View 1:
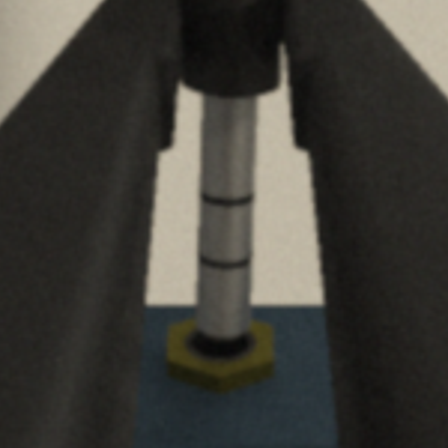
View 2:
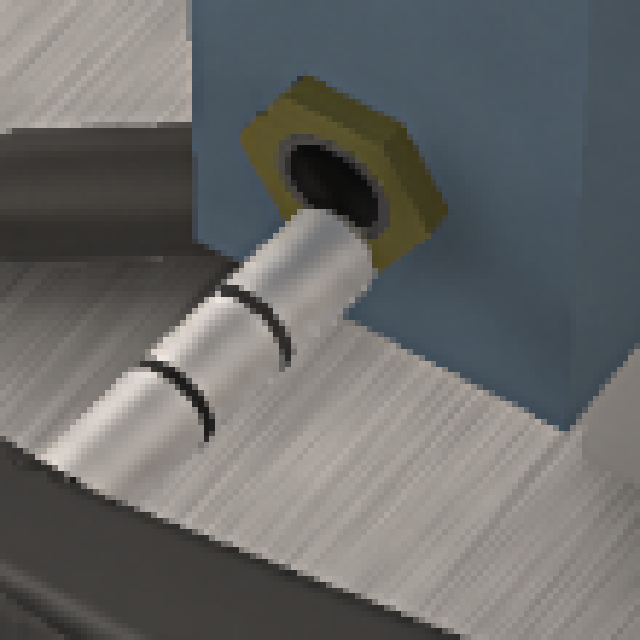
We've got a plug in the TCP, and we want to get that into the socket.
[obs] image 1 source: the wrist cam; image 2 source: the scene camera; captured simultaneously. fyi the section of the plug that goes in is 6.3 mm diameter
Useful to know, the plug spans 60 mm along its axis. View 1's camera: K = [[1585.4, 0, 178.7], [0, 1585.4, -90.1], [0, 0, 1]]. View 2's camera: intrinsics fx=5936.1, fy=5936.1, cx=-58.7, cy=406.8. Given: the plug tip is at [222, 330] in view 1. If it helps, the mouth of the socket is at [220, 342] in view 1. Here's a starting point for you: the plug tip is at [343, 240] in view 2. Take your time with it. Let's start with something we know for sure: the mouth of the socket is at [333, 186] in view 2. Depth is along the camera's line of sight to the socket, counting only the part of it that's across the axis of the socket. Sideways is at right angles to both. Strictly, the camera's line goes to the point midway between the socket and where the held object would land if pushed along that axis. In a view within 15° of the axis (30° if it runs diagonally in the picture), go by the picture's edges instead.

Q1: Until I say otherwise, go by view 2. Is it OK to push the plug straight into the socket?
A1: Not yet. Swing the plug's back end 5 degrees right, pivoting on its tip. Shift the plug 2.7 mm left and 1.5 mm away from the camera. Then slide it straight in.

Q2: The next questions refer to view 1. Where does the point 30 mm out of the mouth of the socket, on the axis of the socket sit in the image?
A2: [218, 107]

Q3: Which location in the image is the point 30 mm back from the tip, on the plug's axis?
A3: [230, 81]

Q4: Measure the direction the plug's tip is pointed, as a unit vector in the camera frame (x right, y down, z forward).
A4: [-0.02, 0.98, 0.21]

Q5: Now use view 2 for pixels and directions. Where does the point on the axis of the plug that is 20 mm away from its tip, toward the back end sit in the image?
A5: [137, 435]

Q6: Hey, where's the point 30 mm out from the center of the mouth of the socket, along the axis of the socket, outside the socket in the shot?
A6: [56, 508]

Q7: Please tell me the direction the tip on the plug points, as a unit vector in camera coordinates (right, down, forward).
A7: [0.65, -0.60, 0.46]

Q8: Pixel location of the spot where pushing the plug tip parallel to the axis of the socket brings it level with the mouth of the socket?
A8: [374, 204]

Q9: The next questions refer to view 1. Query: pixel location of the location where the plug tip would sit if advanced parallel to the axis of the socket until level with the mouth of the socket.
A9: [222, 357]
